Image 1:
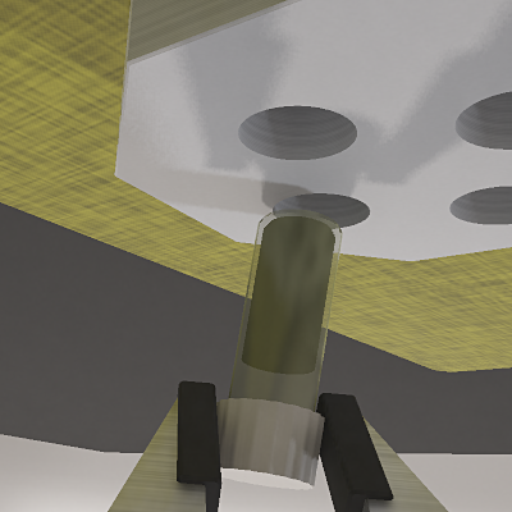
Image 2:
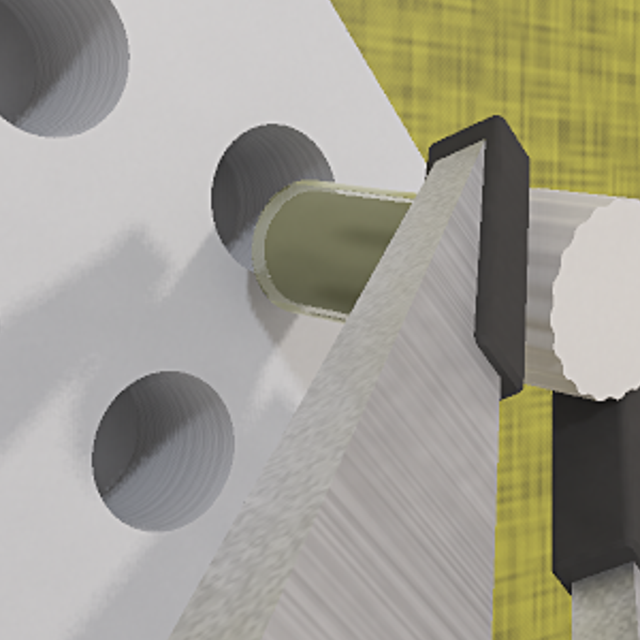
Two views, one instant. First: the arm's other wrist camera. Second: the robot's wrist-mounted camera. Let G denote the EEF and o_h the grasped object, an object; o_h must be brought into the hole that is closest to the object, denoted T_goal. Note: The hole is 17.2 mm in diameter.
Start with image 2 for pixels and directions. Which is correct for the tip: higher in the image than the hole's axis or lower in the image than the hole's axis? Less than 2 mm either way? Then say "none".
Lower
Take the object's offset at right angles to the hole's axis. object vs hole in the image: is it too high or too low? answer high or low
low
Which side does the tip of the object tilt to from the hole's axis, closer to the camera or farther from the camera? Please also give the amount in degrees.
2 degrees closer
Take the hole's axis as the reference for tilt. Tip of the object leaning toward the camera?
Yes
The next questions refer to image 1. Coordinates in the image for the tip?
(300, 225)
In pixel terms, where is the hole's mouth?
(320, 212)
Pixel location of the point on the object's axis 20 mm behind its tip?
(282, 335)
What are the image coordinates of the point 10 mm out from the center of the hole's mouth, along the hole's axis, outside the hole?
(316, 266)
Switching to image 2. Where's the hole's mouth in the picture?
(276, 200)
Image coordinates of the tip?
(301, 246)
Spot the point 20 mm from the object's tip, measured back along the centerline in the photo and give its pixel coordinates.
(426, 267)
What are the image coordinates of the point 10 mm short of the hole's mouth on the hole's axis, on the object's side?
(332, 200)
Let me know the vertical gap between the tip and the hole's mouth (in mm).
3.9
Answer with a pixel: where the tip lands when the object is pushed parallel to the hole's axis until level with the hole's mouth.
(279, 245)
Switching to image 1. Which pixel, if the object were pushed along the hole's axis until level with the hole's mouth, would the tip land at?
(302, 203)
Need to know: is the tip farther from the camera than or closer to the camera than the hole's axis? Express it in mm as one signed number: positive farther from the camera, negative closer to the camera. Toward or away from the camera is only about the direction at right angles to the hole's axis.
-3.8
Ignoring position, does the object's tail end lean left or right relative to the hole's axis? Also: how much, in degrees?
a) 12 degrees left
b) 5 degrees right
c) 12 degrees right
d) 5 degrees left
d
